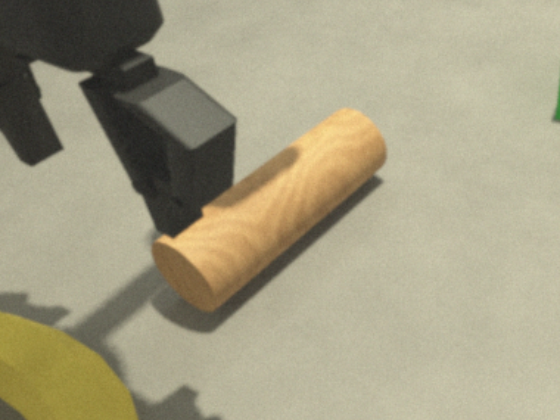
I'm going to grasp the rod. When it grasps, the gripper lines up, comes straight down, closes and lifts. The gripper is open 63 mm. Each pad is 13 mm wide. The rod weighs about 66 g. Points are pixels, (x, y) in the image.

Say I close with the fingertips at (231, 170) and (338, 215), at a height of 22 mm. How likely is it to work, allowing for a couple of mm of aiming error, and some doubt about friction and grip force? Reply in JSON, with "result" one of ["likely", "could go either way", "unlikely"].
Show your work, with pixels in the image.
Way in: clear.
The fingers overlap it by 14 mm from their tips.
Width at the pads: 34 mm
Once gripped, the pads press on it about 15° from head-on.
Weight: about 66 g
Center of mass: (281, 201), 2 mm horizontally from the middle of where it's gripped
The pads can hold that.
Answer: {"result": "likely"}
